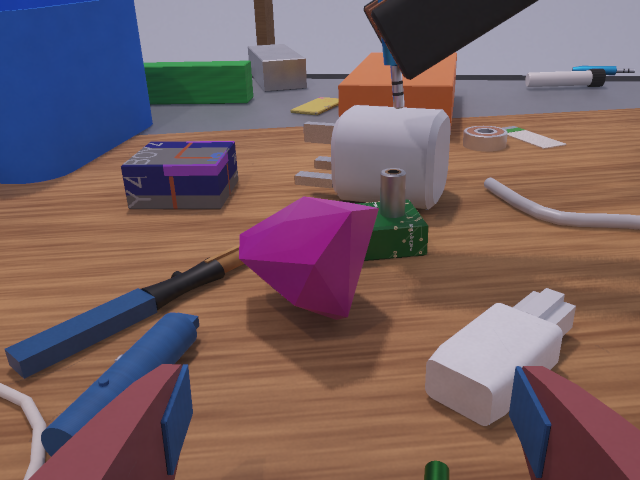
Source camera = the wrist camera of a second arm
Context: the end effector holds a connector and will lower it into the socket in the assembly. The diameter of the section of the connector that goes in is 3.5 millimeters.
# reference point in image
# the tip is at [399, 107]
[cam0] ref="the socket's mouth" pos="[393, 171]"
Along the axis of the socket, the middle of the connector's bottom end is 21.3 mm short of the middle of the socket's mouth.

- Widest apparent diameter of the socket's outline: 12 px
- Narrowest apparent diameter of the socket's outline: 4 px
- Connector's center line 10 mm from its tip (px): [396, 76]
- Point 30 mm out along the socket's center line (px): [395, 80]
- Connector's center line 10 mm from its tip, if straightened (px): [400, 76]
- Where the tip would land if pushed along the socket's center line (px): [397, 171]
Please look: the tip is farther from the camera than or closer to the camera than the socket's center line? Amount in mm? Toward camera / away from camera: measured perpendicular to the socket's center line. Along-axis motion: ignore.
1 mm farther
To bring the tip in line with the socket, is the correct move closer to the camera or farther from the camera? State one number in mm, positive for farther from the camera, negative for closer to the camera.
-1
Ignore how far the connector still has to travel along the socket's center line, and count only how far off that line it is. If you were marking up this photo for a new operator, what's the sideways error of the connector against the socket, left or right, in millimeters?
Right, 1 mm
